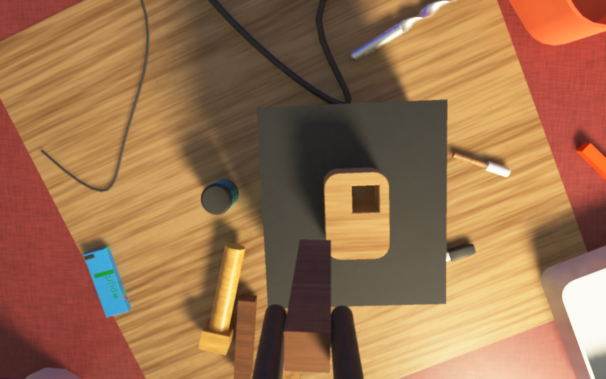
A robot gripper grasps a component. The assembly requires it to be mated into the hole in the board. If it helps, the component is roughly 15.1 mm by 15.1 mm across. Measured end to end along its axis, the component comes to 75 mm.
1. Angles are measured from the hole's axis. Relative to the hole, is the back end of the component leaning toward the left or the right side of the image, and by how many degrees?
Toward the left side, 2 degrees
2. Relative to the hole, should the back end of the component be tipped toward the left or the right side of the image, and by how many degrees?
Toward the right side, 2 degrees
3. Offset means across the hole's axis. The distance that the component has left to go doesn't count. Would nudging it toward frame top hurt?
No
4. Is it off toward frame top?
No
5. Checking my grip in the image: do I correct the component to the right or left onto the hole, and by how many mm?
Right, 28.6 mm
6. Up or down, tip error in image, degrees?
Up 8°
